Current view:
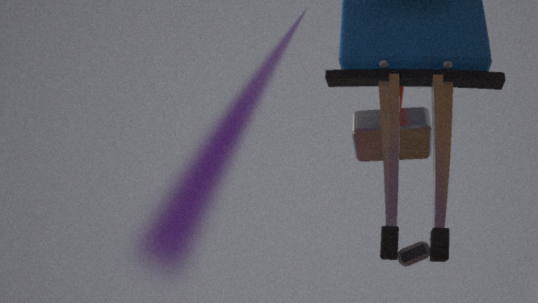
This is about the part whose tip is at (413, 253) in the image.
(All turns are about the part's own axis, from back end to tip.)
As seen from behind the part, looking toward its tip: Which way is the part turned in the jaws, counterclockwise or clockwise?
clockwise
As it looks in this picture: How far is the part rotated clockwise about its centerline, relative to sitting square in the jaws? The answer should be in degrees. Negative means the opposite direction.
-25
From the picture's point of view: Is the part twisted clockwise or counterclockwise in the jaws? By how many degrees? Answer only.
counterclockwise, 25°
